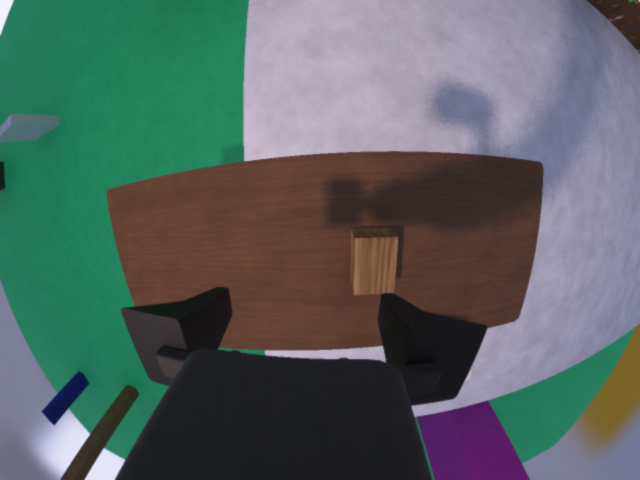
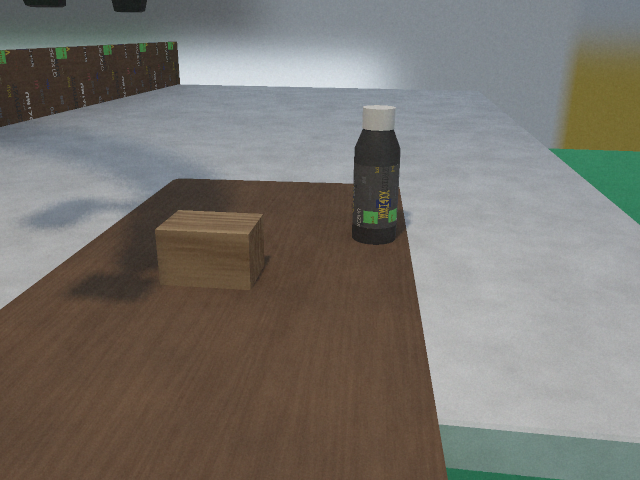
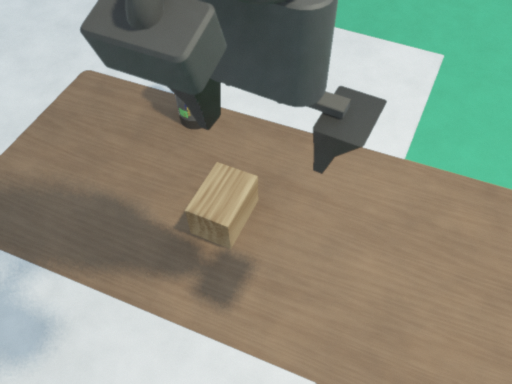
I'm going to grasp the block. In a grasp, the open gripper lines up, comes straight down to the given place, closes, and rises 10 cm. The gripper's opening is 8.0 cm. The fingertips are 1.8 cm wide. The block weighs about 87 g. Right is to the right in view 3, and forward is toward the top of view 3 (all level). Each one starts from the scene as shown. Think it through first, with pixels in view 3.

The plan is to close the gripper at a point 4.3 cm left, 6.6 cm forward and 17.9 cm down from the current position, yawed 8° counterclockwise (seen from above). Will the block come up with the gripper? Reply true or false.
Open fingertips: (191, 200) and (259, 220)
Their height above the table: 1.0 cm
Way in: clear.
The fingers overlap it by 3.3 cm from their tips.
Width at the pads: 5.0 cm
Once gripped, the pads press on it about 5° from head-on.
Weight: about 87 g
Center of mass: (223, 204), 0.2 cm horizontally from the middle of where it's gripped
The pads can hold that.
Answer: true

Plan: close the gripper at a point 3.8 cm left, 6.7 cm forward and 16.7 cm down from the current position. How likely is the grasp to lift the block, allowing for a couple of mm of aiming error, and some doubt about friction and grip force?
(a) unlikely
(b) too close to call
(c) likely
Open fingertips: (197, 189) and (262, 217)
Their height above the table: 2.2 cm
Way in: clear.
The fingers overlap it by 2.2 cm from their tips.
Width at the pads: 4.8 cm
Once gripped, the pads press on it head-on.
Weight: about 87 g
Center of mass: (223, 204), 0.5 cm horizontally from the middle of where it's gripped
The pads can hold that.
Answer: c

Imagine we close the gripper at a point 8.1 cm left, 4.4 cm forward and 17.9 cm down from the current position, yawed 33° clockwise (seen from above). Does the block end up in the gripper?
Open fingertips: (173, 200) and (204, 256)
Their height above the table: 1.0 cm
Way in: clear.
The fingers overlap it by 3.4 cm from their tips.
They meet a corner or a slope.
That's too steep for friction to hold.
Answer: No.

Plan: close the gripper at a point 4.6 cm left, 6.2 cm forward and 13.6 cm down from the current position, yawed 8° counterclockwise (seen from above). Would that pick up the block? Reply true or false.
Open fingertips: (182, 178) and (256, 199)
Their height above the table: 5.3 cm
Way in: clear.
Between the pads: nothing. They close 1.0 cm short of it.
Answer: false

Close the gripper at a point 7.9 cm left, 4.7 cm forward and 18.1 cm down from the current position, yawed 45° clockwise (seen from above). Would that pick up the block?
Open fingertips: (183, 197) and (199, 258)
Their height above the table: 0.8 cm
Way in: clear.
The fingers overlap it by 3.5 cm from their tips.
They meet a corner or a slope.
That's too steep for friction to hold.
Answer: No

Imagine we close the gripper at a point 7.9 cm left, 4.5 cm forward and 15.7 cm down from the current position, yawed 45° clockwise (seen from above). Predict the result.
Open fingertips: (180, 184) and (196, 247)
Their height above the table: 3.2 cm
Way in: clear.
The fingers overlap it by 1.1 cm from their tips.
They meet a corner or a slope.
That's too steep for friction to hold.
Answer: It slips out as the fingers close.

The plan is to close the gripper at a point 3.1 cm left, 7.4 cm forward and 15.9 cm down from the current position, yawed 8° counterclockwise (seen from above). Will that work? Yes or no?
Open fingertips: (200, 183) and (270, 203)
Their height above the table: 2.9 cm
Way in: clear.
The fingers overlap it by 1.4 cm from their tips.
Width at the pads: 5.0 cm
Once gripped, the pads press on it about 5° from head-on.
Weight: about 87 g
Center of mass: (223, 204), 1.3 cm horizontally from the middle of where it's gripped
The pads can hold that.
Answer: Yes

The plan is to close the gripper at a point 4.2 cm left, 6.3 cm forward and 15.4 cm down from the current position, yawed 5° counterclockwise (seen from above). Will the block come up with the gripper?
Open fingertips: (189, 187) and (259, 210)
Their height above the table: 3.5 cm
Way in: clear.
The fingers overlap it by 0.9 cm from their tips.
Width at the pads: 4.8 cm
Once gripped, the pads press on it head-on.
Weight: about 87 g
Center of mass: (223, 204), 0.1 cm horizontally from the middle of where it's gripped
The pads can hold that.
Answer: Yes.
